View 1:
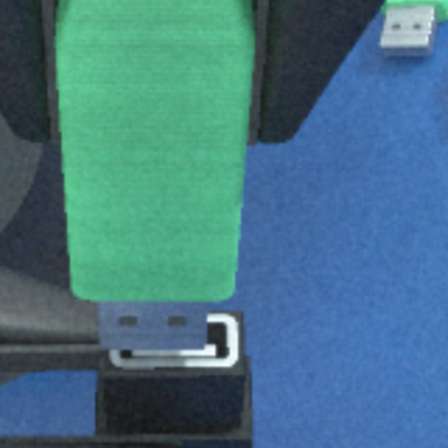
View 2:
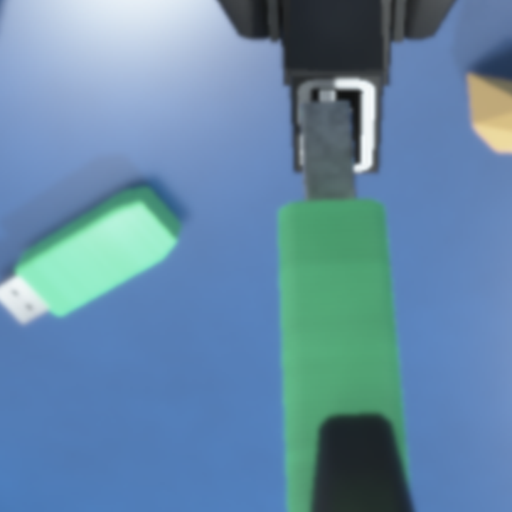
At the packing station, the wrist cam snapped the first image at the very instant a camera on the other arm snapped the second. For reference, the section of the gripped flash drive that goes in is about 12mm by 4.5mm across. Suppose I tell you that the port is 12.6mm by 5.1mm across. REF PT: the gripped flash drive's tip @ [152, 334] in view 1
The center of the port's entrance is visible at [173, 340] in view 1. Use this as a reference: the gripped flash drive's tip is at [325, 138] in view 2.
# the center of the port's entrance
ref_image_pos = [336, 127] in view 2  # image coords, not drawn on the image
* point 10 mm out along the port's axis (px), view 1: [173, 292]
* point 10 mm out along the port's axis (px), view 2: [336, 213]
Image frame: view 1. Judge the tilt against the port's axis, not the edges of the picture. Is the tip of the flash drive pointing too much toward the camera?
Yes
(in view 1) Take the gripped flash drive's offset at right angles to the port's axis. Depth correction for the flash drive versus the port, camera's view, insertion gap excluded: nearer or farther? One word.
farther
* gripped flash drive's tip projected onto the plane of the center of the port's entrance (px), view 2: [325, 112]
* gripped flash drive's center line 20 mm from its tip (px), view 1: [153, 220]
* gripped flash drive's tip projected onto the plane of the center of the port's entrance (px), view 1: [153, 348]
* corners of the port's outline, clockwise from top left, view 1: [119, 322], [228, 321], [229, 359], [118, 360]
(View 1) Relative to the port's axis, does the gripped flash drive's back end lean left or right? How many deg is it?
1° right
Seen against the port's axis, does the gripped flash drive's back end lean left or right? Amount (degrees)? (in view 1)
1° right
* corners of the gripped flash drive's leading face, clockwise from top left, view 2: [300, 100], [349, 98], [348, 172], [303, 174]
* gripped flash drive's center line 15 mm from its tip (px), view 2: [333, 276]
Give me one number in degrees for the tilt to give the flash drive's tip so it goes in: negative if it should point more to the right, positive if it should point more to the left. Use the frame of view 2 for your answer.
-3°
